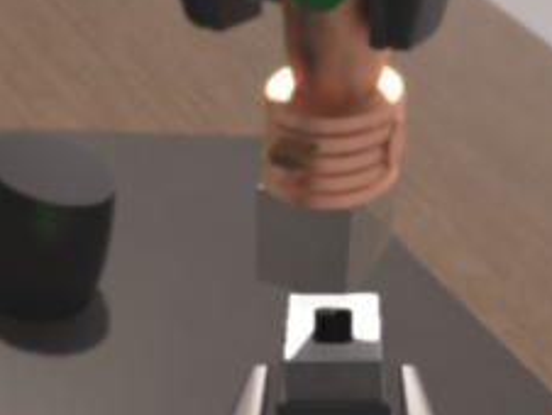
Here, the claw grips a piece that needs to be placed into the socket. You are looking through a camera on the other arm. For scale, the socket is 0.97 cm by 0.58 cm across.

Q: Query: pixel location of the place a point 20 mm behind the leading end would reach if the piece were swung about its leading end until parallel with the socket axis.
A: (321, 170)

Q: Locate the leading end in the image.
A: (324, 296)

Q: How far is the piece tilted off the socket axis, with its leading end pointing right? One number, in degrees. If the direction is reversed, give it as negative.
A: -3

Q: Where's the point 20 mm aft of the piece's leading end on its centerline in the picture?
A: (331, 174)

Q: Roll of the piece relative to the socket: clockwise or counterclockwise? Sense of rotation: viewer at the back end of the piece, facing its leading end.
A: Clockwise

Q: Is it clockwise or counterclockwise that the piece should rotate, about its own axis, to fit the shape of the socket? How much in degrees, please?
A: 21 degrees counterclockwise

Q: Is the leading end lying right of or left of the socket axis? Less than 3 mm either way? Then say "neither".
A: neither

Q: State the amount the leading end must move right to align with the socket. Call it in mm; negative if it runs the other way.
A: +1

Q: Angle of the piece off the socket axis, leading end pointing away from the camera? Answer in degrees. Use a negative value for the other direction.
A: +3

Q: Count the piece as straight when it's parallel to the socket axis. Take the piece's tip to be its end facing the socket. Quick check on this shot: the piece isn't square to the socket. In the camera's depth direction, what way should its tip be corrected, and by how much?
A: Toward the camera, 3°

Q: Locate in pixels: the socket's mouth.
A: (333, 324)

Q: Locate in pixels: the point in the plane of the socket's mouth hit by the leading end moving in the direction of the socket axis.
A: (325, 326)
